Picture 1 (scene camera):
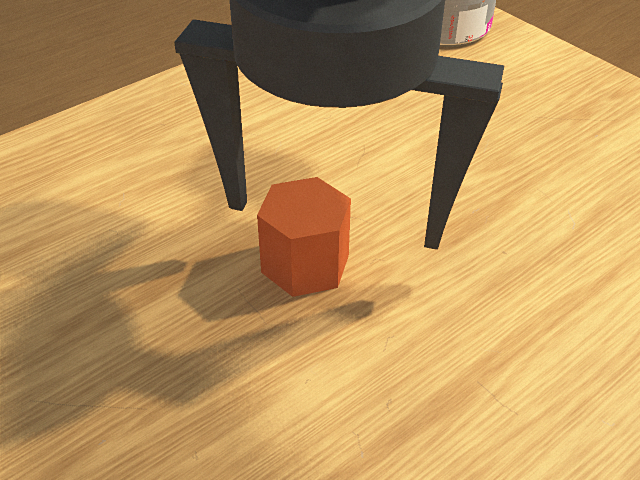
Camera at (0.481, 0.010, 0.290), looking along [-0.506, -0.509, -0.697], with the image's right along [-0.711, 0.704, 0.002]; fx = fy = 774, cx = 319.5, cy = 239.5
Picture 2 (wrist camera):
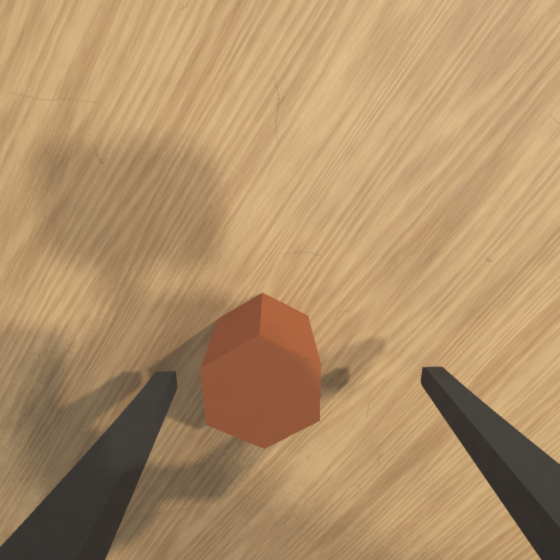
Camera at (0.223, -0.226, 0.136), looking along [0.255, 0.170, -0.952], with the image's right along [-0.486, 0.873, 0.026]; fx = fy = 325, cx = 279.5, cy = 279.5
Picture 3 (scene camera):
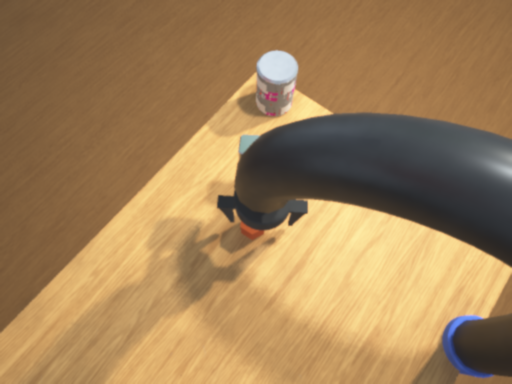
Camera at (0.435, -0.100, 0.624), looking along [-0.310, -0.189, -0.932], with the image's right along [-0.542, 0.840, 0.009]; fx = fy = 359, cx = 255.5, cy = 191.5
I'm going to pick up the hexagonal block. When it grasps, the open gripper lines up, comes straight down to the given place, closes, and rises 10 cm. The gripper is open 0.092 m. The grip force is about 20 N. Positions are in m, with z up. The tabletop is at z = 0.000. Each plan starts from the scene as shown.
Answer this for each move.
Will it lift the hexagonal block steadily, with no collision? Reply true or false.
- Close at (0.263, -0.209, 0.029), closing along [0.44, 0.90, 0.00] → false
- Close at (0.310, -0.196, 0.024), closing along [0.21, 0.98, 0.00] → false
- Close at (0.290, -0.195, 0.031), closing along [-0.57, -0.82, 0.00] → true
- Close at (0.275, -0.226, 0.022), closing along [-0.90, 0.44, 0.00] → false
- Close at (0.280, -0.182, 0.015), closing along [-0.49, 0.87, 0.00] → true
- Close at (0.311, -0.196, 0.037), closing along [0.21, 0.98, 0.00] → false
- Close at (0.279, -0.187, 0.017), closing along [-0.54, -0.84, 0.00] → true
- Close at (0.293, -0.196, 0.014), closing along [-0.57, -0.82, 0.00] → true
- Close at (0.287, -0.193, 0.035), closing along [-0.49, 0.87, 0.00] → true
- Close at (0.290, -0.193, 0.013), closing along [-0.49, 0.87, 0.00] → true
